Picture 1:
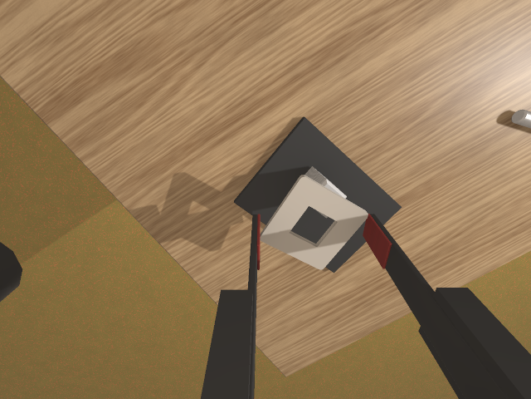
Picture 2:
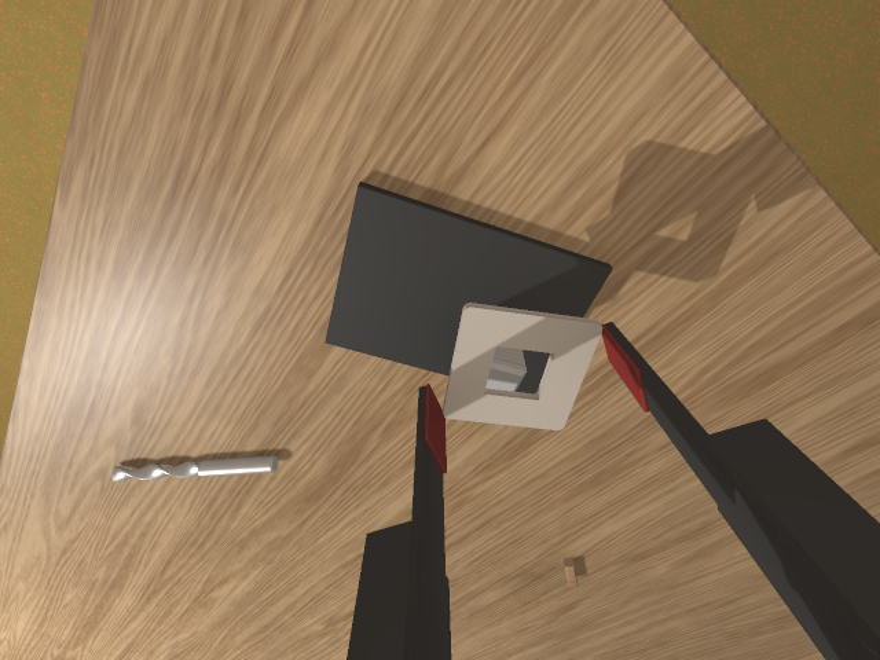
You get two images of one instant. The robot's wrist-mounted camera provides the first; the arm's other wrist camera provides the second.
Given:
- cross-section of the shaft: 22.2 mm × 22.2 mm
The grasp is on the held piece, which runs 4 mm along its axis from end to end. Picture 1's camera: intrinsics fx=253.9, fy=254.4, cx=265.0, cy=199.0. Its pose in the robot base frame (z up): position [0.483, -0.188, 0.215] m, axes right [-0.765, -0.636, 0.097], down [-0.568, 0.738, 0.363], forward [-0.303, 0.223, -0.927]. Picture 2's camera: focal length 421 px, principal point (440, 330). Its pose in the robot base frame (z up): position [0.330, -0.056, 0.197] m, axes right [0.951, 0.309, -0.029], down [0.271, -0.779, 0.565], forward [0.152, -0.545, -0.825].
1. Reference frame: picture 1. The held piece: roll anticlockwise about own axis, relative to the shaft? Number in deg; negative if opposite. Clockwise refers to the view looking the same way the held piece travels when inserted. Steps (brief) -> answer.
Across its leading end, its midline runs from (290, 252) to (336, 193)
Matched to the shaft, that would run from (285, 249) to (340, 196)
So it's rolled about 9° anticlockwise
Final answer: 9
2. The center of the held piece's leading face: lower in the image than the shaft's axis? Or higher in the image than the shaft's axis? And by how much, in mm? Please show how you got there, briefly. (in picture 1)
Leading end at (312, 224), shaft at (327, 200)
Gap along the axis ≈ 9.2 mm
Pushed straight on, it lands at (308, 218)
Its miss has a component of 17.8 px toward the bottom of the picture
Scale that way ≈ 1.25 px/mm
Offset = 17.8 / 1.25 = 14.2 mm
Final answer: Lower, 14.2 mm
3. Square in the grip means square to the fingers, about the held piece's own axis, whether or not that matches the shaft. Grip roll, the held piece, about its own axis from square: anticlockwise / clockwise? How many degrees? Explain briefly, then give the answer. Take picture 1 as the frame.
Across its leading end, its midline runs from (290, 252) to (336, 193)
Square in the fingers, that would run from (309, 256) to (315, 187)
So it's rolled about 31° clockwise
Final answer: Clockwise, 31°
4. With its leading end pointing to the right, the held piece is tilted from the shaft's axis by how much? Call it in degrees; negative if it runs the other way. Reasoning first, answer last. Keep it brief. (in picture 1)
Leading end at (312, 224)
10 mm back along its center line: (314, 231)
If it were straight, that would be at (316, 231)
The difference has a component of 1.1 px to the left
At about 1.45 px/mm, that's 1.1 / 1.45 = 0.8 mm
Its rear end leans asin(0.8 / 10) = 5° that way, so its leading end points to the right
Final answer: 5
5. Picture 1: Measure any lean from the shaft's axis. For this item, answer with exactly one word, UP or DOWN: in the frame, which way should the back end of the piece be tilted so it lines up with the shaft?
UP
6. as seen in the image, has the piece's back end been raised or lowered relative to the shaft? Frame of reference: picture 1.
it's been lowered.
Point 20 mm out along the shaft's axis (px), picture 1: (337, 211)
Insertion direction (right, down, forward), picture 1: [-0.10, -0.36, 0.93]
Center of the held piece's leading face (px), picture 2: (516, 368)
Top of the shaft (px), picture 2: (496, 385)
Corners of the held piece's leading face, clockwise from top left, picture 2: (464, 301), (601, 319), (560, 424), (441, 411)
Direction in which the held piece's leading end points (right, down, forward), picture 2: [-0.02, -0.49, 0.87]
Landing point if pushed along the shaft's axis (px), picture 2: (514, 355)
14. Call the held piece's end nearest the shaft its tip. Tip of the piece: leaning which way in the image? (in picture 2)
Left
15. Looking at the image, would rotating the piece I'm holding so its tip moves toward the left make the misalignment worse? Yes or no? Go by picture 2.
Yes
